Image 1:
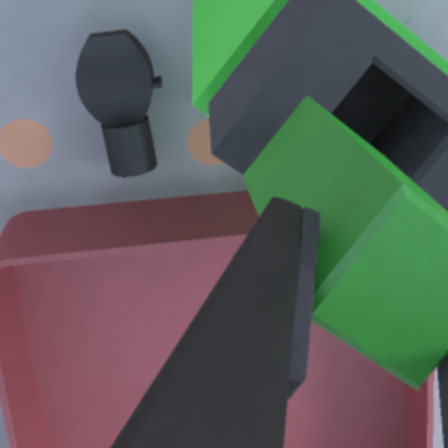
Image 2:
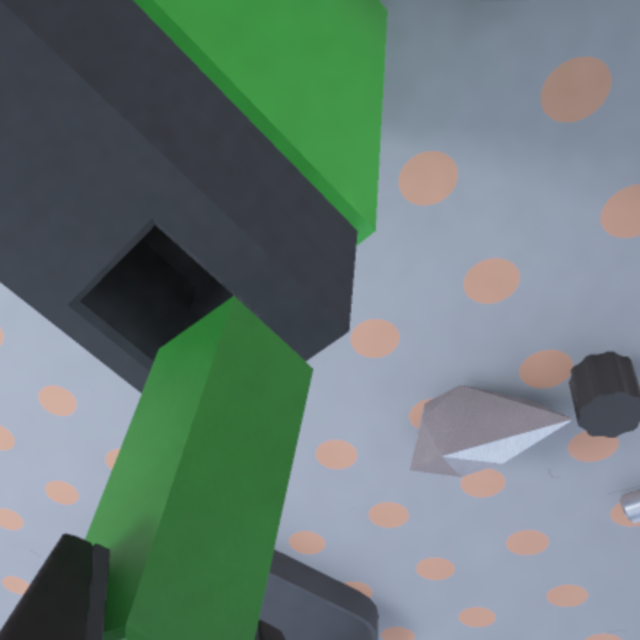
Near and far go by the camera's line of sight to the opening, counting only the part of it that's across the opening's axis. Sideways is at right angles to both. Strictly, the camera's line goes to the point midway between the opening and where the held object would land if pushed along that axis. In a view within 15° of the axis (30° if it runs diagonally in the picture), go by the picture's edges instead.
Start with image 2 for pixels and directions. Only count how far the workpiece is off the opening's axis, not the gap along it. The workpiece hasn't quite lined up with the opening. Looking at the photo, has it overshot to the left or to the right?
It has overshot to the right.
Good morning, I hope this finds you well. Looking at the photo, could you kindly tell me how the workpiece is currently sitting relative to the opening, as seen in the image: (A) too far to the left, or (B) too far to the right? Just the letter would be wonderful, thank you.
B
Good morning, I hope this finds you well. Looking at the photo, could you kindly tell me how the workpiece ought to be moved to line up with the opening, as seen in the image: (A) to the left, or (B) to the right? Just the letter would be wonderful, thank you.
A
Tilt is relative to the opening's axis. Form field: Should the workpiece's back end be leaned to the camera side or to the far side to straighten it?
The back end should be leaned 6.4° to the camera side.
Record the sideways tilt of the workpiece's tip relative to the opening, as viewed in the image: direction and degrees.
Right, 2.0°
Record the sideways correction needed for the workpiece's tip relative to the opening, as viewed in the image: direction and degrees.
Left, 2.0°
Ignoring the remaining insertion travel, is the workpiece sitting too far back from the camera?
No.
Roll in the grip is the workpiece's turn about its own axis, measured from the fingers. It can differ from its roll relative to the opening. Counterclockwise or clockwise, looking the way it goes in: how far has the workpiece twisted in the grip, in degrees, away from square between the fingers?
clockwise, 11.5 degrees
